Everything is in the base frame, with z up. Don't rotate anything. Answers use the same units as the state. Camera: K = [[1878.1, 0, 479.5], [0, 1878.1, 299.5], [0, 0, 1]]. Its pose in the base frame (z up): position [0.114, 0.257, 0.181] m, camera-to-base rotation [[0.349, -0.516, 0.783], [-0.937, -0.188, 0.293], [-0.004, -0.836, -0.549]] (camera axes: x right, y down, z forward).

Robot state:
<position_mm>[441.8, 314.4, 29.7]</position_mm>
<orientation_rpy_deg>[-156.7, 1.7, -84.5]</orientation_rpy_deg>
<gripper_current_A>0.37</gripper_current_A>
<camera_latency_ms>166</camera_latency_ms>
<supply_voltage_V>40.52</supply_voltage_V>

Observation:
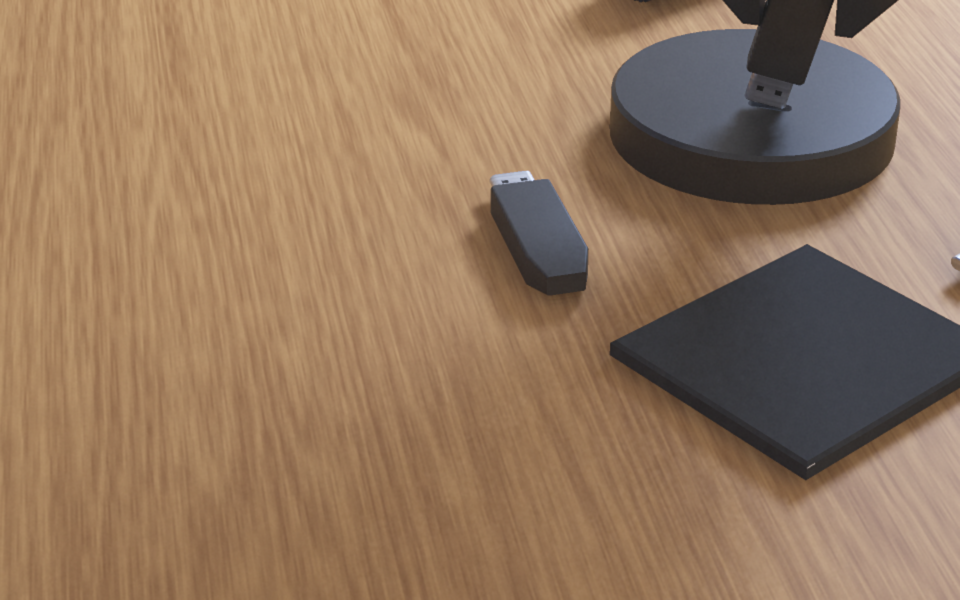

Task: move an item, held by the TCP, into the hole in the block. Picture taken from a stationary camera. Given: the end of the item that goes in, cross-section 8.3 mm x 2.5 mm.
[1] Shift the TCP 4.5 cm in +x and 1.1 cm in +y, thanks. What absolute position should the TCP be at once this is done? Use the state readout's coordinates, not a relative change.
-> [486.8, 325.4, 29.7]
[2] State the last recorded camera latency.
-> 166 ms
